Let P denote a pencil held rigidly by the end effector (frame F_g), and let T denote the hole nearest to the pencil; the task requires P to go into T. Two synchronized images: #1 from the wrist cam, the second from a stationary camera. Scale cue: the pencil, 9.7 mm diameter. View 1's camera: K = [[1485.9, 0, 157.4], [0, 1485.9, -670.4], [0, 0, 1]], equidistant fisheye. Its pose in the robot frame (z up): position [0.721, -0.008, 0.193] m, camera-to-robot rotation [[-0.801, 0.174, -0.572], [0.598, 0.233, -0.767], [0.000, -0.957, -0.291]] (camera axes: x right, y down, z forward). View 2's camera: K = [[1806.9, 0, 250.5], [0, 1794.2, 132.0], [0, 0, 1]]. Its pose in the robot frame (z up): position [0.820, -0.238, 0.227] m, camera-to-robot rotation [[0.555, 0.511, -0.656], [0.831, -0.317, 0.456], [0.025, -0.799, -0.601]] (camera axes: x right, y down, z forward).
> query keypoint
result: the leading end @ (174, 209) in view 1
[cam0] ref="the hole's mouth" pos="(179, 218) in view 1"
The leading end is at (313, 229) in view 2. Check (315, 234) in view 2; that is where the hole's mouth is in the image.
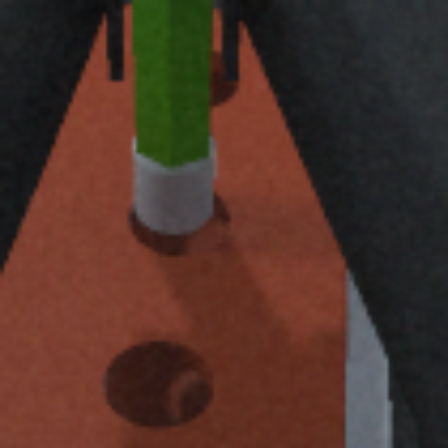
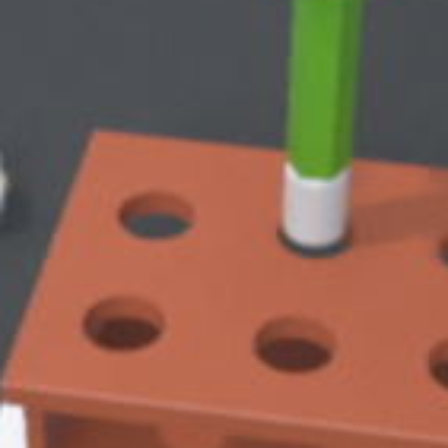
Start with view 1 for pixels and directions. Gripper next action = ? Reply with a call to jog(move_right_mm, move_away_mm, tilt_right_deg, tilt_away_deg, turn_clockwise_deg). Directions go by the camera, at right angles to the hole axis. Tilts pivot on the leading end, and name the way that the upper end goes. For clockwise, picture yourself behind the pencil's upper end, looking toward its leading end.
jog(0.6, -0.4, 1, 0, 0)
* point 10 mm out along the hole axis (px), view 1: (179, 168)
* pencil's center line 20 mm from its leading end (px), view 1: (173, 104)
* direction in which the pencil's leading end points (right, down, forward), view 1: [0.01, 0.96, 0.29]
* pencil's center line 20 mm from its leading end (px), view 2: (319, 130)
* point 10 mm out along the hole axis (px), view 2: (318, 185)
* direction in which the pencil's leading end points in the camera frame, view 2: [-0.03, 0.79, 0.61]
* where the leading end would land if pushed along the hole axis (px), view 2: (313, 236)
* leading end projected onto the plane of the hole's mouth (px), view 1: (174, 216)
